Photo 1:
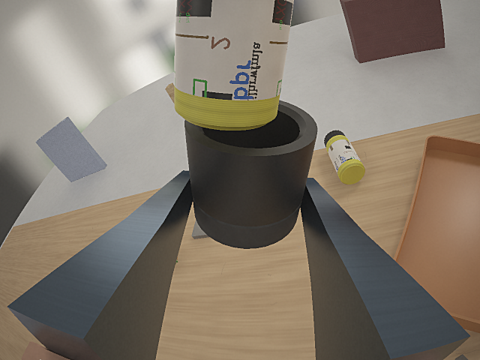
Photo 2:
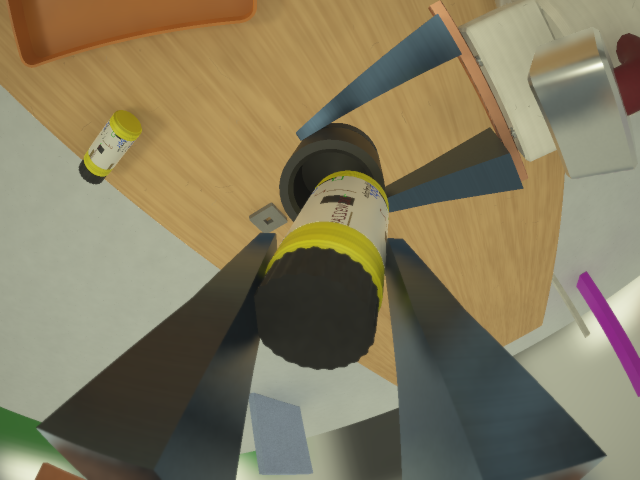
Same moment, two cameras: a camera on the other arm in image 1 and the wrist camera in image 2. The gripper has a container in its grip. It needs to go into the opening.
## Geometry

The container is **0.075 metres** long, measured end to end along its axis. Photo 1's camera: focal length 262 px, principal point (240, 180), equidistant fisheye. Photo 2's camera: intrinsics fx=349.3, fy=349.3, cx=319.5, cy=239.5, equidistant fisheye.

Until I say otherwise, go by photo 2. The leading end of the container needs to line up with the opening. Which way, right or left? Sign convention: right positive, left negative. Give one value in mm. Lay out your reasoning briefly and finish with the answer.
Leading end at (349, 206), opening at (331, 191)
Gap along the axis ≈ 3.9 mm
Pushed straight in, it lands at (350, 203)
Its miss has a component of 19.7 px right
Scale that way ≈ 2.31 px/mm
Offset = 19.7 / 2.31 = 8.5 mm
Answer: -8.5

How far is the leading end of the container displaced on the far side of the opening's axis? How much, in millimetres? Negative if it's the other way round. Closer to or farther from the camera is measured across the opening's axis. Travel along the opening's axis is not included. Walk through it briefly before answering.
Photo 2: leading end at (349, 206), opening at (331, 191)
Photo 1: leading end at (225, 112), opening at (251, 119)
Let g be the gap along the axis, d the offset away from photo 2's camera, and s the offset to the right in photo 2
s ≈ 8.5 mm
In photo 2 it looks 4.6 mm out along the axis: 0.36 g + 0.93 d - 0.07 s = 4.6
In photo 1 it looks 1.8 mm out along the axis: 0.9 g + 0.27 d - 0.34 s = 1.8
Solving: g = 4.0 mm, d = 4.0 mm
Answer: 4.0

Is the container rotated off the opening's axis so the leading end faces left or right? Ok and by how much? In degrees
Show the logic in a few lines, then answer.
Leading end at (349, 206)
50 mm back along its center line: (329, 270)
If it were straight, that would be at (345, 272)
The difference has a component of 16.6 px left
At about 3.35 px/mm, that's 16.6 / 3.35 = 5.0 mm
Its tail end leans asin(5.0 / 50) = 6° that way, so its leading end points right
Answer: 6° right
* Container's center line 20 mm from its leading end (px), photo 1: (230, 51)
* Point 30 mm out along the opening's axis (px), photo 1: (255, 31)
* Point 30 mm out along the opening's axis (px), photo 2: (325, 222)
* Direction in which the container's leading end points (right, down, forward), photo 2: [0.20, -0.47, 0.86]
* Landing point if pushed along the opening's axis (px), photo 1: (225, 123)

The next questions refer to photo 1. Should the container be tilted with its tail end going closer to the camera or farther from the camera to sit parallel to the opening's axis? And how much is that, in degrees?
4° closer

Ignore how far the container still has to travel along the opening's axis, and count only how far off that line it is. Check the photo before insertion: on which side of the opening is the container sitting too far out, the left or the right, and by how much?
The left, 8.7 mm

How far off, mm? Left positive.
8.7 mm
